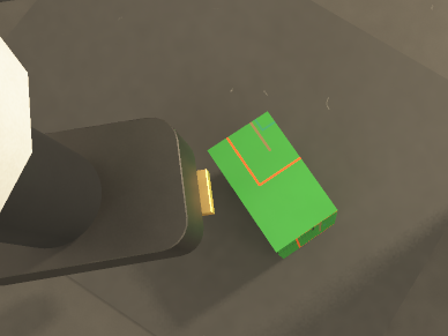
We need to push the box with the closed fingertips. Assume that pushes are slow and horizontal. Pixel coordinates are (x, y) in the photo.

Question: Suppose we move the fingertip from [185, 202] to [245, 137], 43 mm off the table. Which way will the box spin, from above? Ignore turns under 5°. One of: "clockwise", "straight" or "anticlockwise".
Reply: clockwise
